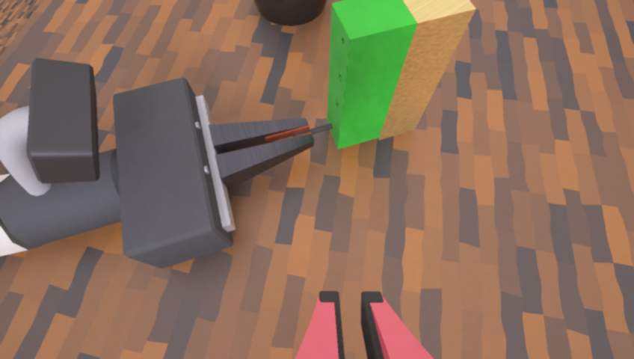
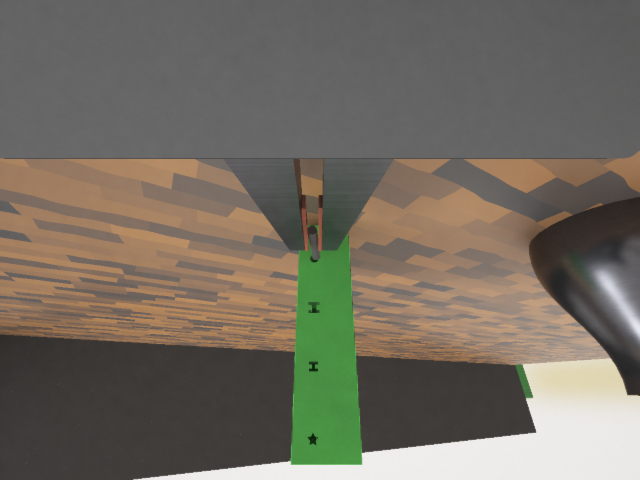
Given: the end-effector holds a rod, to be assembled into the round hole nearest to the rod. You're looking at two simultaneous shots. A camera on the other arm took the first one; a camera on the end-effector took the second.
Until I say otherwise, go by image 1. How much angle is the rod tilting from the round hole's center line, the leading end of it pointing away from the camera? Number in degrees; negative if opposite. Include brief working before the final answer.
If it were straight, the rod would be seen about 78° from end-on
It's seen about 73° from end-on
Its rear end leans 78 - 73 = 5° nearer to the camera, so its leading end points further from the camera
Answer: +5
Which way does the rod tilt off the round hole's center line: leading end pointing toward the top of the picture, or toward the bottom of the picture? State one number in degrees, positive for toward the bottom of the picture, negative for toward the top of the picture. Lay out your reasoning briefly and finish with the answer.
Leading end at (331,125)
10 mm back along its center line: (318,129)
If it were straight, that would be at (318,129)
The difference has a component of 0.3 px toward the bottom of the picture
At about 1.4 px/mm, that's 0.3 / 1.4 = 0.2 mm
Its rear end leans asin(0.2 / 10) = 1° that way, so its leading end points toward the top of the picture
Answer: -1
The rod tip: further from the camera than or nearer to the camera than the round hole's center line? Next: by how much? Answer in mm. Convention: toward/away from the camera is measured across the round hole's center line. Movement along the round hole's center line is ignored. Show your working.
Image 1: leading end at (331,125), round hole at (335,126)
Image 2: leading end at (316,256), round hole at (314,258)
Let g be the gap along the axis, d the offset away from image 1's camera, and s the offset downward in image 1
s ≈ -0.9 mm
In image 1 it looks 2.7 mm out along the axis: 0.97 g + 0.23 d = 2.7
In image 2 it looks 1.1 mm out along the axis: 0.42 g + 0.75 d + 0.51 s = 1.1
Solving: g = 2.6 mm, d = 0.6 mm
Answer: 0.6 mm further
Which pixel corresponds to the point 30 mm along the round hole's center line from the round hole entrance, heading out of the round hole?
(295,137)
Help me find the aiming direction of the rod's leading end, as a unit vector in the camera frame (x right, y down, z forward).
[0.93, -0.31, 0.20]
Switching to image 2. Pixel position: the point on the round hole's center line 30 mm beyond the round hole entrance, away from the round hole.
(313,228)
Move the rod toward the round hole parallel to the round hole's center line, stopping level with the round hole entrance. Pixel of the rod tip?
(316,258)
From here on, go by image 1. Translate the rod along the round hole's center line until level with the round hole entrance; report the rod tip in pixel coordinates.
(334,124)
